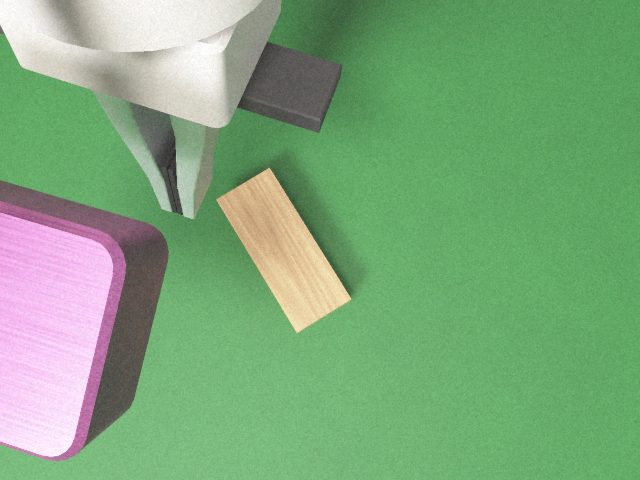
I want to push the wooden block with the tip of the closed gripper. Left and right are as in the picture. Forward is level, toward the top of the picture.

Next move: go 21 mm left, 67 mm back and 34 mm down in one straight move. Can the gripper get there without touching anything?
Yes
